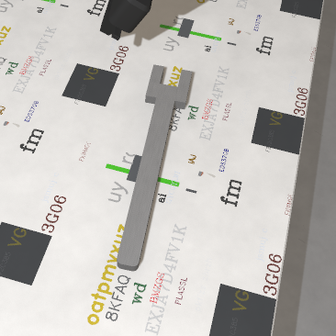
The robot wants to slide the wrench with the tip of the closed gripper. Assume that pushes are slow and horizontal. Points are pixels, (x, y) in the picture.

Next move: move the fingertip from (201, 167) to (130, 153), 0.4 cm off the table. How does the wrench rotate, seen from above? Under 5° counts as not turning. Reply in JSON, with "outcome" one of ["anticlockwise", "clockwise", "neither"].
{"outcome": "clockwise"}
